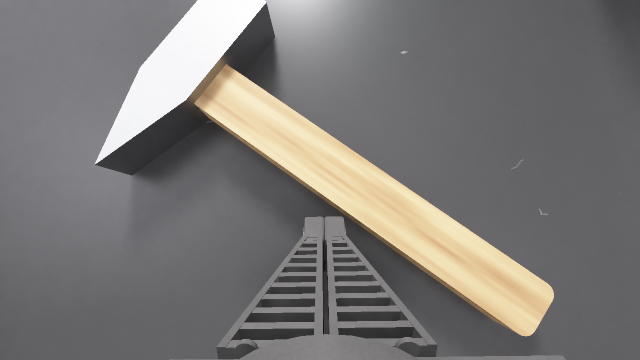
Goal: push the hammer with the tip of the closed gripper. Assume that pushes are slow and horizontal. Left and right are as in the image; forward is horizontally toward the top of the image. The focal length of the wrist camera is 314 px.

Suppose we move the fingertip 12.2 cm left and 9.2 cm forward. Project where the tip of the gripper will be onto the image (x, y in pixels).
[101, 61]

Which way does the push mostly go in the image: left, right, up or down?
left

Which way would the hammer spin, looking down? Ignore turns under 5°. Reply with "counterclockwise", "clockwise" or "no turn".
clockwise
